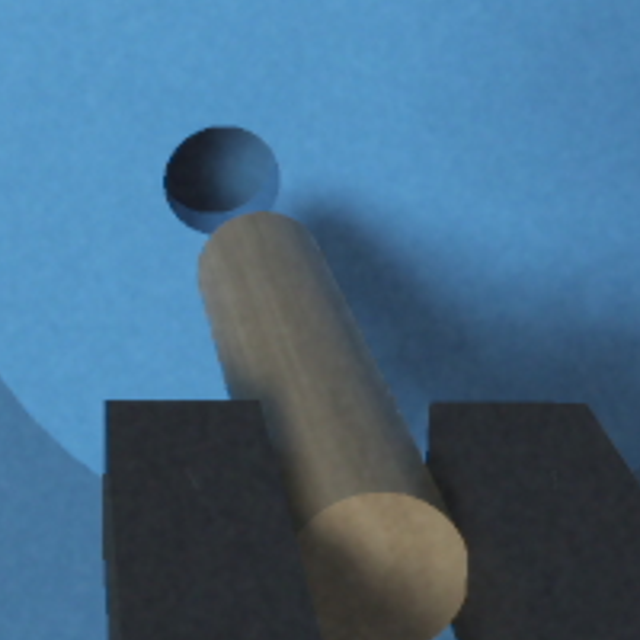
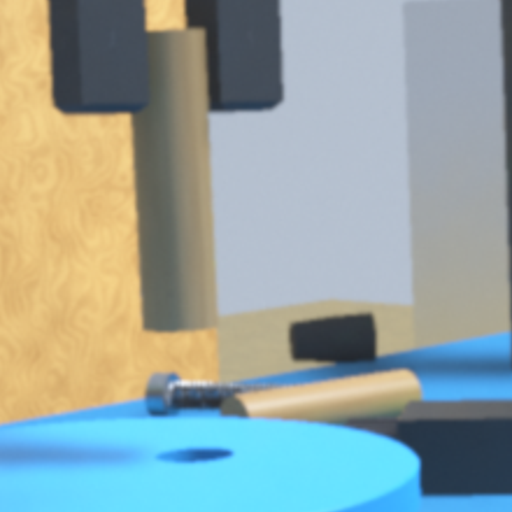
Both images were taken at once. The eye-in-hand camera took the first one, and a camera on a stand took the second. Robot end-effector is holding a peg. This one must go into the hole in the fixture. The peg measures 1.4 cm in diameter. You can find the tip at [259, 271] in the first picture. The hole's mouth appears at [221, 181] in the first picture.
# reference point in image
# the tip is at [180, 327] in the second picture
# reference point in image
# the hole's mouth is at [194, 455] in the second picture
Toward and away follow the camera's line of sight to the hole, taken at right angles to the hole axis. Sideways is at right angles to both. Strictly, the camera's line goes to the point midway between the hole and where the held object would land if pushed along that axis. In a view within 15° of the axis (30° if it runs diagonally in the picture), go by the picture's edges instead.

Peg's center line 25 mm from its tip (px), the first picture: [303, 386]
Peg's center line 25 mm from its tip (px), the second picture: [173, 189]
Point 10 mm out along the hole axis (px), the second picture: [192, 401]
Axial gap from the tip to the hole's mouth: 23.6 mm
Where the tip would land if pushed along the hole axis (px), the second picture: [186, 454]
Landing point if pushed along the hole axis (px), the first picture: [229, 191]

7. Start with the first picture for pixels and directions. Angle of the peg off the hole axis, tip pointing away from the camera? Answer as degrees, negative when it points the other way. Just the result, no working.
0

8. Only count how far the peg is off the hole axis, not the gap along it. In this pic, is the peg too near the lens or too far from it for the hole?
Too far

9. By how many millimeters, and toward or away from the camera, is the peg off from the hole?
1.6 mm away from the camera.
